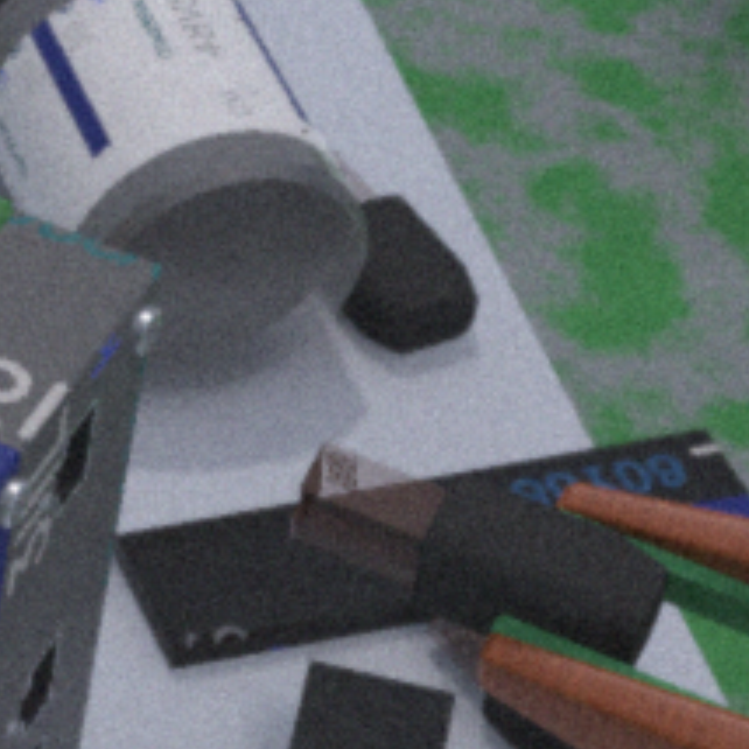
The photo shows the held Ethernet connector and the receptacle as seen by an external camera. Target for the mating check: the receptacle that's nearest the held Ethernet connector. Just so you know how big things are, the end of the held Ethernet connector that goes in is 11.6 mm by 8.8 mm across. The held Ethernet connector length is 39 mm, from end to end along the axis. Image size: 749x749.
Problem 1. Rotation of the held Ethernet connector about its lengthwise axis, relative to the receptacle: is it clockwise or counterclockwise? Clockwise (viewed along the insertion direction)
counterclockwise
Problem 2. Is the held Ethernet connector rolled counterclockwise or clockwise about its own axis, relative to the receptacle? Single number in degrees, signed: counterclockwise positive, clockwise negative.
20
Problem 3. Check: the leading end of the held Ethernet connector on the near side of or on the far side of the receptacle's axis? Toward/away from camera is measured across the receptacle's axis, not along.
near side
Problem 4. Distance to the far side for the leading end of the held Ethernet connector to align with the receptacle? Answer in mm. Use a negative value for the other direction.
4
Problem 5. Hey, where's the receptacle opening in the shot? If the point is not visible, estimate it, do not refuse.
(76, 457)
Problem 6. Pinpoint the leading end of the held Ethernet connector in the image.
(310, 487)
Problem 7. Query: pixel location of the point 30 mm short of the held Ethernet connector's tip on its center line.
(567, 592)
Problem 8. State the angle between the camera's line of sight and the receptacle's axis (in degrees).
76°
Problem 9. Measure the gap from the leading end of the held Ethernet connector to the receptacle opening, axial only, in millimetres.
27 mm
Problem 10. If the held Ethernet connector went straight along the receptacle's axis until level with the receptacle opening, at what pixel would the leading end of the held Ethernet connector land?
(92, 398)
